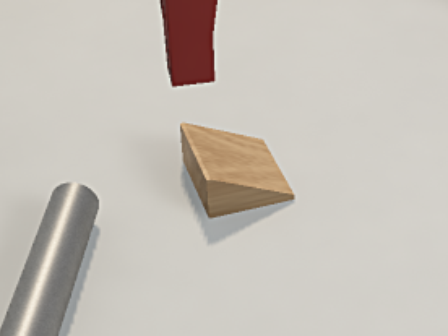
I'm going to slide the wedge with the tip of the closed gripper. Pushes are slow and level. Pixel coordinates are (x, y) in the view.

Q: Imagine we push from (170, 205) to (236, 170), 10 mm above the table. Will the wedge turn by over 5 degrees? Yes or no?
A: Yes
